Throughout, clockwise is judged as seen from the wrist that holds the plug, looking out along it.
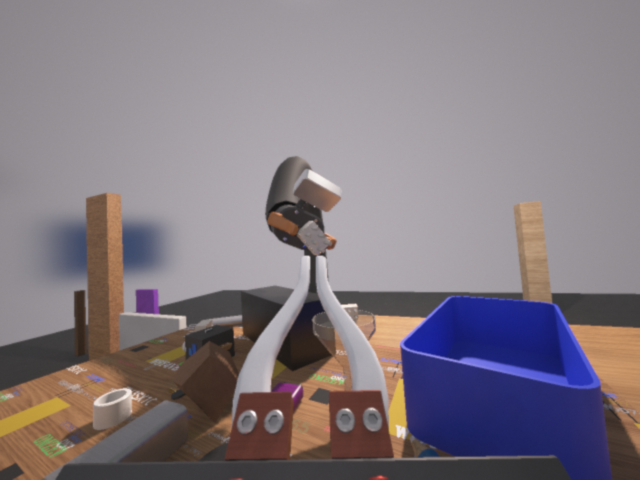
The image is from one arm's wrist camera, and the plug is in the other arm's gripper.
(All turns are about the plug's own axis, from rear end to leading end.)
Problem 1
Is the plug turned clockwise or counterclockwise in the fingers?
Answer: Counterclockwise
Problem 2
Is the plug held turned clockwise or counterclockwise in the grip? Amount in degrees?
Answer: Counterclockwise, 26.6 degrees
